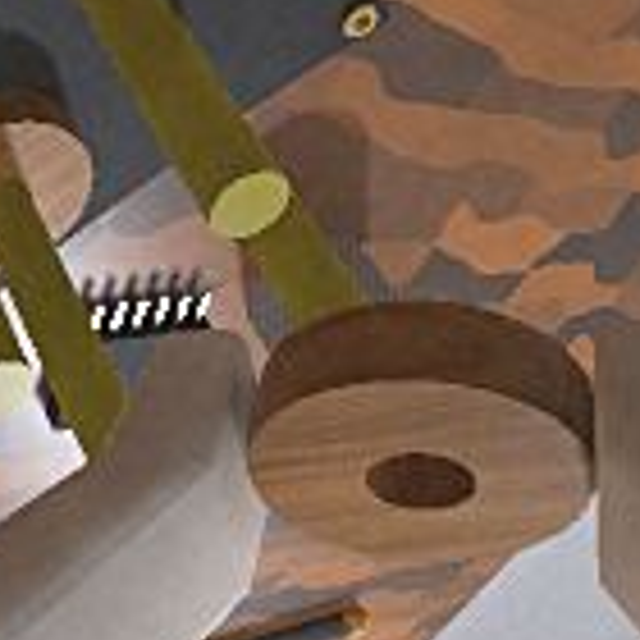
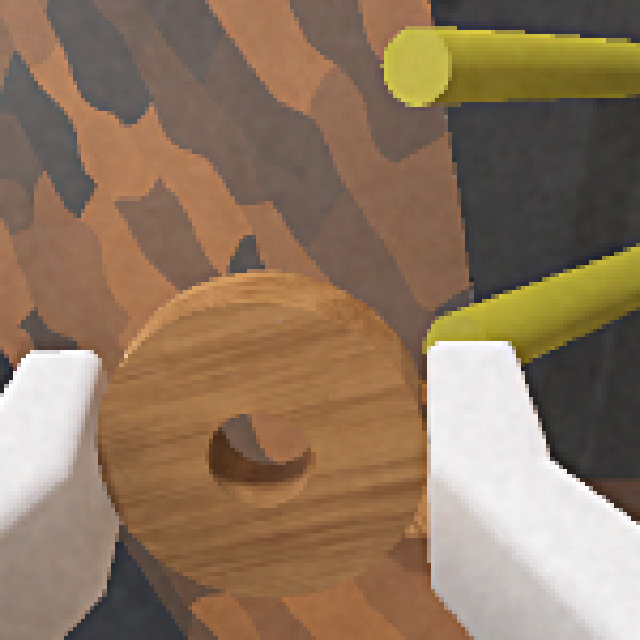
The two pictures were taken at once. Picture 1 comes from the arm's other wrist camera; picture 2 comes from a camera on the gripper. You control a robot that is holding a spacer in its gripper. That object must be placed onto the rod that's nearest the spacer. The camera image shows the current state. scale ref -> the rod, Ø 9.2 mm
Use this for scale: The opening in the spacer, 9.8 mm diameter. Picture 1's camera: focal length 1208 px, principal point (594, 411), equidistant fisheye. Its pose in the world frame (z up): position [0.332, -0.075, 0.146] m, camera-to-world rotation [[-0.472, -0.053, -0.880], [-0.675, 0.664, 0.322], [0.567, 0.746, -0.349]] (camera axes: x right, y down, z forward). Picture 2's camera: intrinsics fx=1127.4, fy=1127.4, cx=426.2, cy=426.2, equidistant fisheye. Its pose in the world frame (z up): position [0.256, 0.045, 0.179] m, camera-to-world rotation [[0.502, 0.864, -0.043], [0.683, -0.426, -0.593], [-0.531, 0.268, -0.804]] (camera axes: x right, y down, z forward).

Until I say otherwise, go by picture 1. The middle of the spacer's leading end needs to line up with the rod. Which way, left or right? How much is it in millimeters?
3.6 mm left

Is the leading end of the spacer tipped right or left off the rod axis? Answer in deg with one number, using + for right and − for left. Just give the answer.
31

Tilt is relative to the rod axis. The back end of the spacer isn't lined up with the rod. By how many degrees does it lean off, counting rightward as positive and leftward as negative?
-31°

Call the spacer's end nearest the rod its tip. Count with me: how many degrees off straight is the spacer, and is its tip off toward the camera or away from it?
15 degrees, away from the camera.
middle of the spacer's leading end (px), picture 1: (426, 404)
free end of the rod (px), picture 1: (250, 205)
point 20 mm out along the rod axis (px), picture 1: (340, 345)
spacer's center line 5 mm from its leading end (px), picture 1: (423, 451)
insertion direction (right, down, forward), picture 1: [-0.57, -0.75, 0.35]
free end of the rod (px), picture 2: (458, 352)
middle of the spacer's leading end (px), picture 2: (269, 419)
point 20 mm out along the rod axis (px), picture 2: (359, 393)
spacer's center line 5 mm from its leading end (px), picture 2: (264, 443)
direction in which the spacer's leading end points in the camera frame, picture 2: [-0.02, -0.45, 0.89]
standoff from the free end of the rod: 30.2 mm
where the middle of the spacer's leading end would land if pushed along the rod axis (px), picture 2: (432, 352)
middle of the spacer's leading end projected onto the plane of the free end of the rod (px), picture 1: (278, 186)
